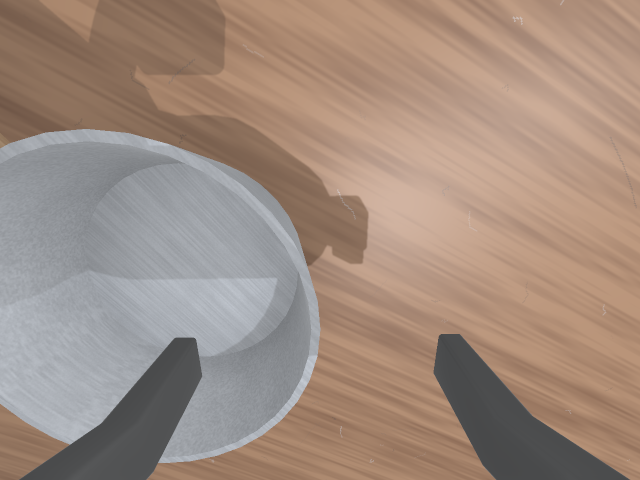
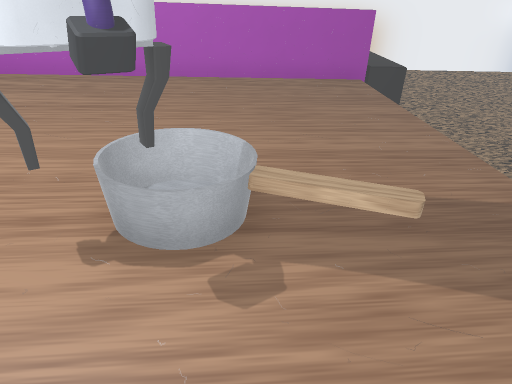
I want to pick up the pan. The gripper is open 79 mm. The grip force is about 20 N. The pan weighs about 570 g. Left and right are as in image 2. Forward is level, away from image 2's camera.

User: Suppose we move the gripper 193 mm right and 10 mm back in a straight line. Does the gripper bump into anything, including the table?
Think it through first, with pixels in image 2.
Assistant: Path of the gripper's tip: [94, 154] to [341, 167]
Height above the table: 73 mm to 73 mm
Nothing is in the way.
Answer: No.
